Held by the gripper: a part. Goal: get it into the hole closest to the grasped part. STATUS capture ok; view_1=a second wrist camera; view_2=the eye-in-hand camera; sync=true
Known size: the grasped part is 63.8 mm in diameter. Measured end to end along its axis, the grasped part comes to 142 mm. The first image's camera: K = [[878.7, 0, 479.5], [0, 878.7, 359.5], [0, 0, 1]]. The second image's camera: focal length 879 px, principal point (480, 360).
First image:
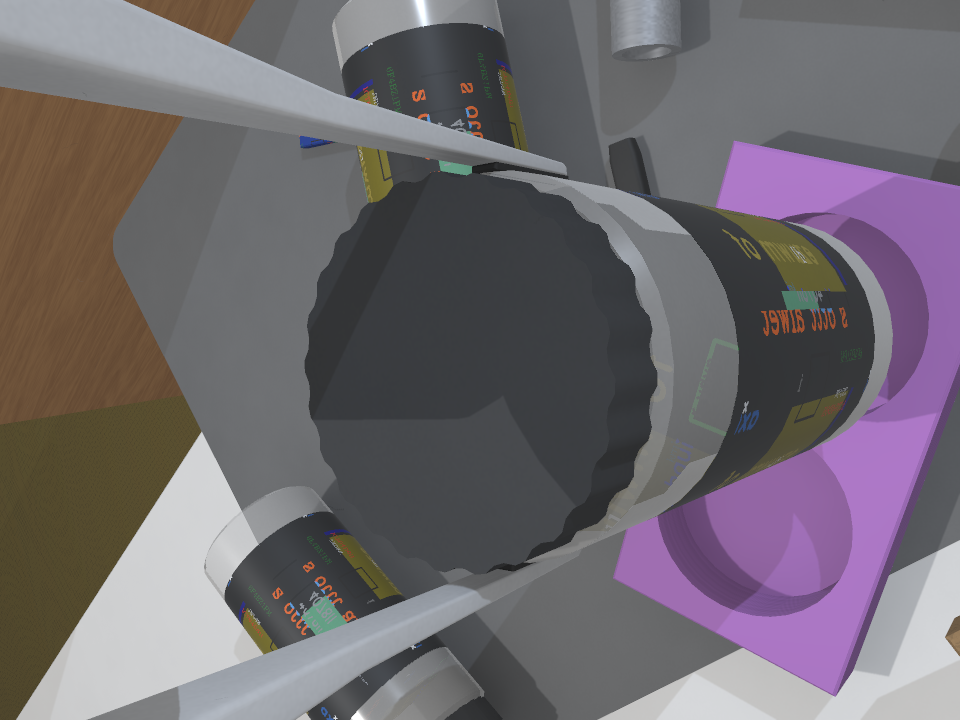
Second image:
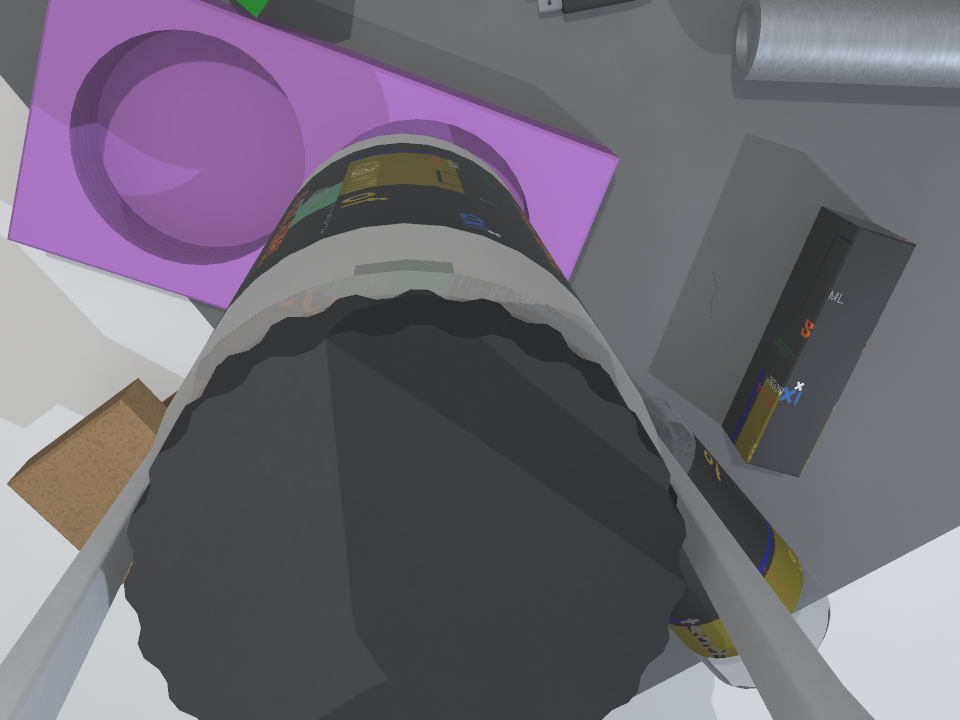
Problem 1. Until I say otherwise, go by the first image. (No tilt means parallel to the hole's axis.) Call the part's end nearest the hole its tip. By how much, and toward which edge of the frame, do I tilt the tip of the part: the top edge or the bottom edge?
3° toward the top edge

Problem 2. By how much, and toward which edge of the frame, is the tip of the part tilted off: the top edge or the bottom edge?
3° toward the bottom edge

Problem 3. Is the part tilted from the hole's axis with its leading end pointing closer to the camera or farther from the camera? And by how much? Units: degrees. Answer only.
0°

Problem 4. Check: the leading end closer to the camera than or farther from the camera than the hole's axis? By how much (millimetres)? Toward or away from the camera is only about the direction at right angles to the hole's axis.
farther, 1.9 mm
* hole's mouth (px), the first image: (811, 320)
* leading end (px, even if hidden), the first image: (771, 338)
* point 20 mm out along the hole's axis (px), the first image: (790, 324)
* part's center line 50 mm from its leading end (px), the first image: (695, 346)
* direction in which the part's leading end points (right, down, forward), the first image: [0.61, -0.06, 0.79]
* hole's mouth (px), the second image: (419, 233)
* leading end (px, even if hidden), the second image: (405, 259)
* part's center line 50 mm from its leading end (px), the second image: (407, 320)
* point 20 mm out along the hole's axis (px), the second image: (417, 251)
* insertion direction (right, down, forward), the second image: [-0.04, -0.38, 0.93]
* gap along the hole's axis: 33.1 mm
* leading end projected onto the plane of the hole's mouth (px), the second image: (410, 228)
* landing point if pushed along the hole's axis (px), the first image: (807, 328)
